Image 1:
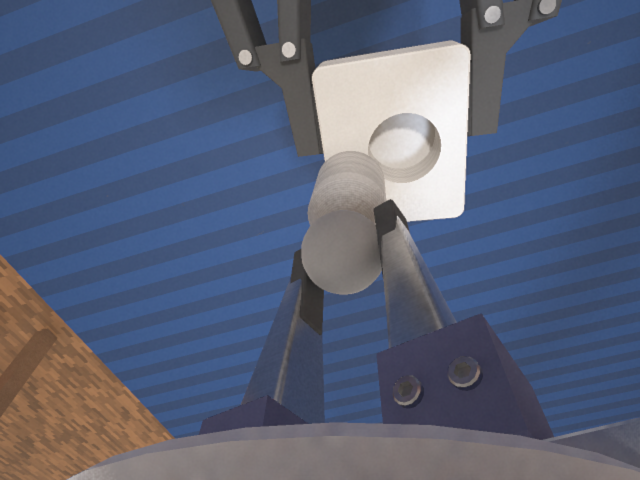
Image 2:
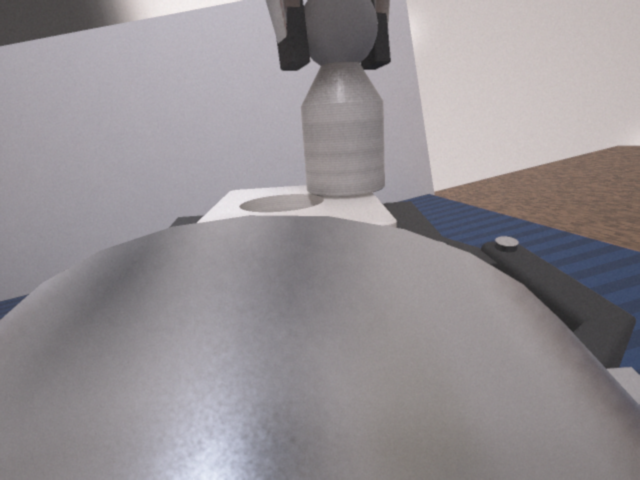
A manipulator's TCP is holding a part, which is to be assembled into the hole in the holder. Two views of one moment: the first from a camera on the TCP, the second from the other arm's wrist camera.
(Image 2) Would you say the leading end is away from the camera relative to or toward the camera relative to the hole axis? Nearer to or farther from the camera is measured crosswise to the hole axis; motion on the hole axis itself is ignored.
Away

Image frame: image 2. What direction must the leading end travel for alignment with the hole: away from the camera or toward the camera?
Toward

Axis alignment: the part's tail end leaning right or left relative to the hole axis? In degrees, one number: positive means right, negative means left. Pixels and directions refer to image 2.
0

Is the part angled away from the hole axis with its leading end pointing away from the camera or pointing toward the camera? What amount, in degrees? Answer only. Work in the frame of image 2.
0°

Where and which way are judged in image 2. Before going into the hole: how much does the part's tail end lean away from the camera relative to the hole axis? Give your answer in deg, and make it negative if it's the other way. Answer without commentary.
0
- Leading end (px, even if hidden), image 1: (350, 183)
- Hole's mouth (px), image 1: (404, 149)
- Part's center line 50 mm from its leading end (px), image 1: (342, 260)
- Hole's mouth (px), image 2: (281, 202)
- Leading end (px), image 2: (345, 188)
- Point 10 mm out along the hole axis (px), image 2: (278, 168)
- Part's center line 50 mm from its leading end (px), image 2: (337, 13)
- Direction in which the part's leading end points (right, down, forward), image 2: [0.06, 0.95, 0.29]
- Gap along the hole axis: 1.0 mm
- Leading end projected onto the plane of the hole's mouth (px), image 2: (345, 191)
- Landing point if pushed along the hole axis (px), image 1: (350, 182)

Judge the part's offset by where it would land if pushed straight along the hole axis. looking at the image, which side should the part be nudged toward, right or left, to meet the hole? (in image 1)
right
